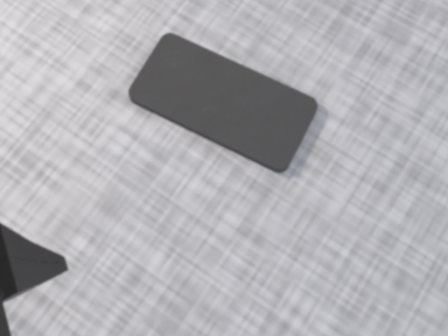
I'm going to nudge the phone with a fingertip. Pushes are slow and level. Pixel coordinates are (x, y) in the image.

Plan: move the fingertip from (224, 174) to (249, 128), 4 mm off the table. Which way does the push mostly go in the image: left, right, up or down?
up

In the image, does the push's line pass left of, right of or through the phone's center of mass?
Right of it

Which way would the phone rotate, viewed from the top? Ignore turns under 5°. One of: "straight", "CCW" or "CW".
CCW
